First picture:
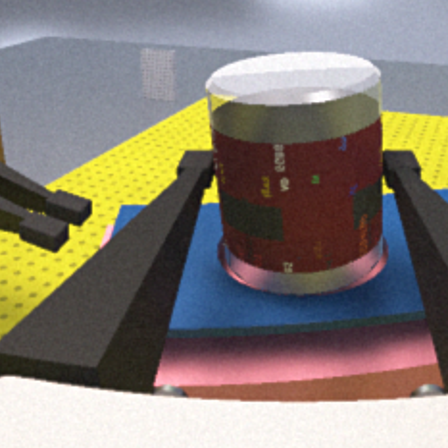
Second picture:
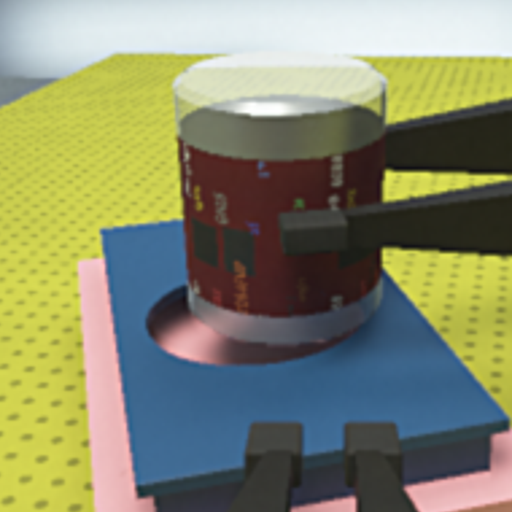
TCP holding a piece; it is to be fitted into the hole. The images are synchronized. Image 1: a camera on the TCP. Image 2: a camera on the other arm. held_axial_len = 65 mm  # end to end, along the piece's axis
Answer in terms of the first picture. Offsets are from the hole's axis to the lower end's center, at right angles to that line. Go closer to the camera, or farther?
Farther.
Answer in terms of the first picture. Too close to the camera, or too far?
Too close.
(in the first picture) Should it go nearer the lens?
No
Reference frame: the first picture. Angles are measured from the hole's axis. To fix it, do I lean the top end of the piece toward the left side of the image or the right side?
Right side
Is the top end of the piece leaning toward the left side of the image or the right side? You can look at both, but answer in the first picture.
Left side
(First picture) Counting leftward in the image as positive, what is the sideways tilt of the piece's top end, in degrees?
3.4°
